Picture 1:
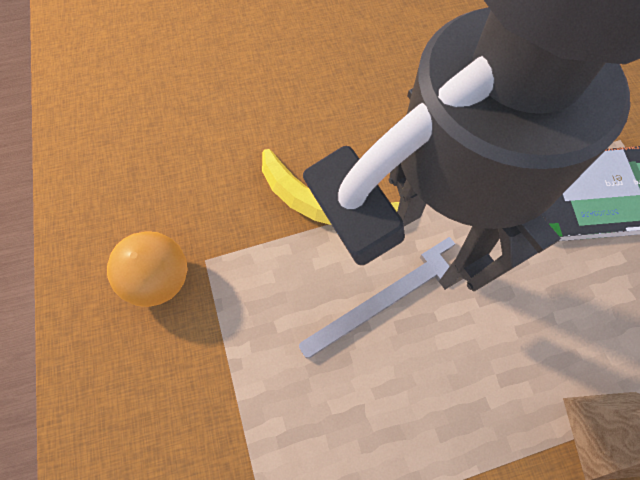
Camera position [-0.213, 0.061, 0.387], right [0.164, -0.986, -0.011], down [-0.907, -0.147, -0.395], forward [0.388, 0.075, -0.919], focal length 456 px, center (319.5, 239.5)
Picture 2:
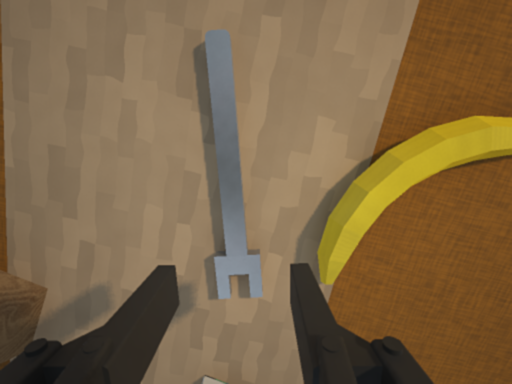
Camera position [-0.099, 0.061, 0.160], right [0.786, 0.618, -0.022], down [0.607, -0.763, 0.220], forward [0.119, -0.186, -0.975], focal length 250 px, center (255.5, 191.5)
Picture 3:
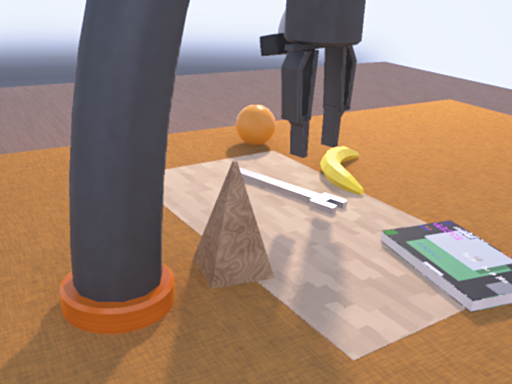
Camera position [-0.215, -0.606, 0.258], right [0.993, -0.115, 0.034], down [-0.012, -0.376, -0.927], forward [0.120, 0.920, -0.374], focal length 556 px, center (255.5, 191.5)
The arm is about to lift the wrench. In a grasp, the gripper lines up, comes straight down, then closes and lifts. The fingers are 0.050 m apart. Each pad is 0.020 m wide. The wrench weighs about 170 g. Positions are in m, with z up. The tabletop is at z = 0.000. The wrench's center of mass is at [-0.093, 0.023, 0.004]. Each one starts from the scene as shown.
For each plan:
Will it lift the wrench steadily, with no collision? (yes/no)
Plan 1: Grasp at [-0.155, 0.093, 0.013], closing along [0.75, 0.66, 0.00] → no
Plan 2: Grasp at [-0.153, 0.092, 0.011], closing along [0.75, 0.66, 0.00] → no
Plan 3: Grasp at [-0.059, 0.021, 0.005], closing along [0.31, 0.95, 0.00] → no
